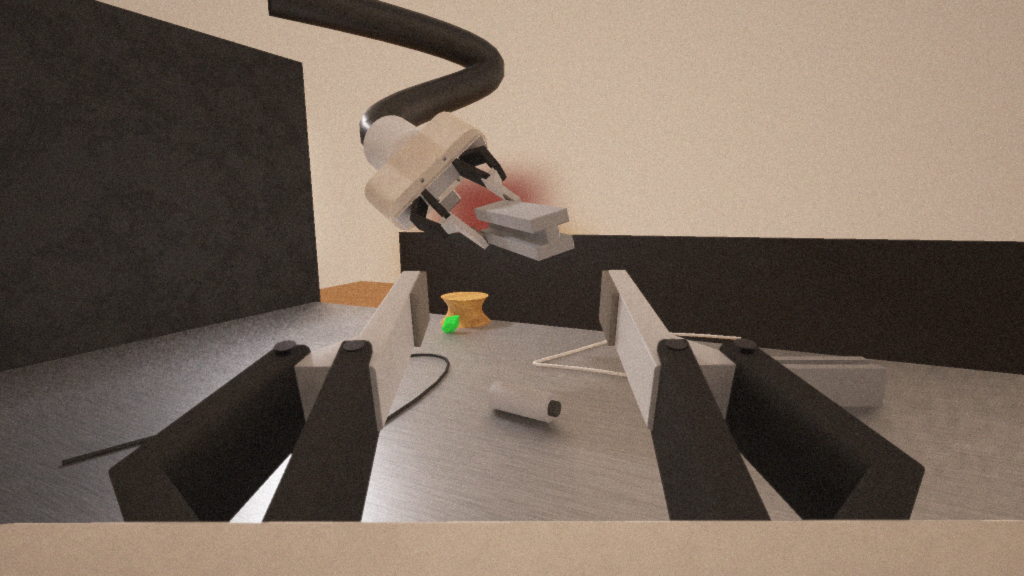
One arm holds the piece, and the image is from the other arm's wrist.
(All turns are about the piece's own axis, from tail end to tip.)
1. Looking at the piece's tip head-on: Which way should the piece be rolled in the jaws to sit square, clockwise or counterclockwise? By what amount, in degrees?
Counterclockwise, 28 degrees
